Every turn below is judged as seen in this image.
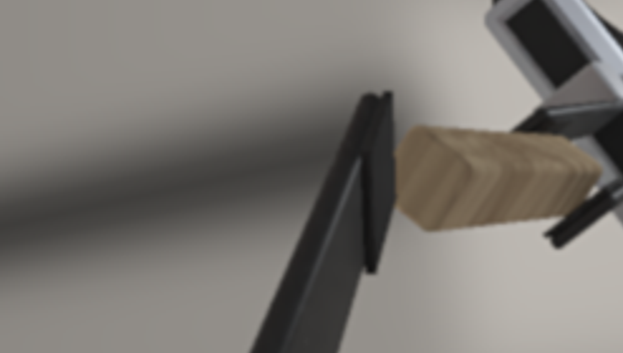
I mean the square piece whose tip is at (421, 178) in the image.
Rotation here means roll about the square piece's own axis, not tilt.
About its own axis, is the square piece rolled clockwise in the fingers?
no
